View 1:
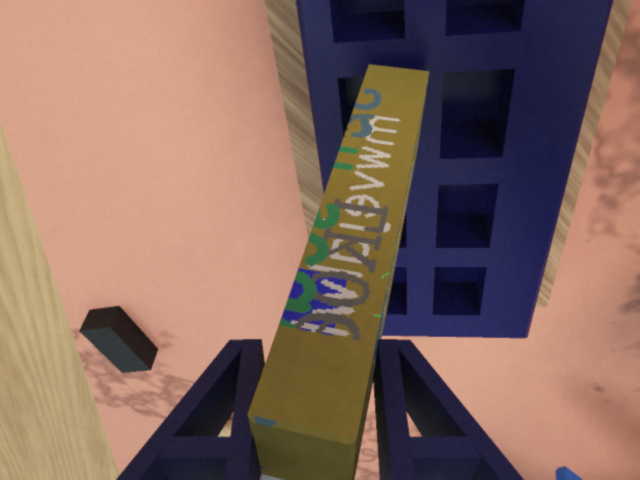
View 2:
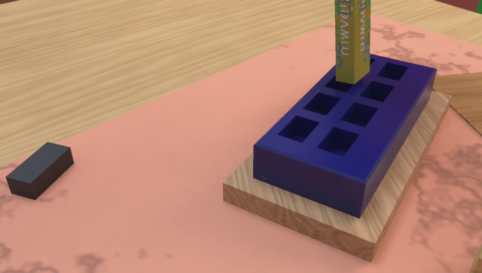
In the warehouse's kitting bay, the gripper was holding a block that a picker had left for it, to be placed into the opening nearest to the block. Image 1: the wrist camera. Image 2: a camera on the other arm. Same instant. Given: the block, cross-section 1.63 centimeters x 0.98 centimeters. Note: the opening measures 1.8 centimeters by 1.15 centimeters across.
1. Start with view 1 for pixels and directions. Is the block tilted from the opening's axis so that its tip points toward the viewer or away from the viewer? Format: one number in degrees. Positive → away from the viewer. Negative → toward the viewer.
0

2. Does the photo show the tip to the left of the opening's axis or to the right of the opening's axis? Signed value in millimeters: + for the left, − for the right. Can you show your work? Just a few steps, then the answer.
Tip at (394, 109), opening at (373, 121)
Gap along the axis ≈ 2.3 mm
Pushed straight in, it lands at (394, 102)
Its miss has a component of 20.4 px to the right
Scale that way ≈ 5.63 px/mm
Offset = 20.4 / 5.63 = 3.6 mm
=> -3.6

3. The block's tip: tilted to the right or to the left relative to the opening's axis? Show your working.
Tip at (394, 109)
50 mm back along its center line: (331, 353)
If it were straight, that would be at (390, 358)
The difference has a component of 58.7 px to the left
At about 8.97 px/mm, that's 58.7 / 8.97 = 6.5 mm
Its tail end leans asin(6.5 / 50) = 7° that way, so its tip points to the right
=> Right

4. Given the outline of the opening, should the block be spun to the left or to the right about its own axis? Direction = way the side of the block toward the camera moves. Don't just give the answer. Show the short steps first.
Across its tip, its midline runs from (368, 106) to (420, 113)
Matched to the opening, that would run from (368, 108) to (420, 110)
So it's rolled about 7° to the right
=> Left

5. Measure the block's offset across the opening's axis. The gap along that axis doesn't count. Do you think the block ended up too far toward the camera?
Yes

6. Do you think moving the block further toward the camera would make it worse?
Yes

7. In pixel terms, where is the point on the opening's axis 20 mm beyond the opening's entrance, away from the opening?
(368, 193)

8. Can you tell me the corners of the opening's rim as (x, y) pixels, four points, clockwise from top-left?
(337, 77), (405, 74), (405, 160), (345, 161)

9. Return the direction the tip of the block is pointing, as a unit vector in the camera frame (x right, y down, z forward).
[0.23, -0.71, 0.67]

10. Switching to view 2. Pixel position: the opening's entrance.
(342, 82)

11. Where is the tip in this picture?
(353, 76)

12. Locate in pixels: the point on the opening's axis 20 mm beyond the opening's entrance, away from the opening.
(347, 44)

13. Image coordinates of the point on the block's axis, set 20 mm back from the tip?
(353, 38)

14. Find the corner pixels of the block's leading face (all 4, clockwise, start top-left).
(337, 81), (352, 69), (368, 72), (353, 84)

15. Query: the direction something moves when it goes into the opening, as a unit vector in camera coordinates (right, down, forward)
[0.01, 0.83, 0.56]

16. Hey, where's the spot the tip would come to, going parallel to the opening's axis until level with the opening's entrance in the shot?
(352, 80)
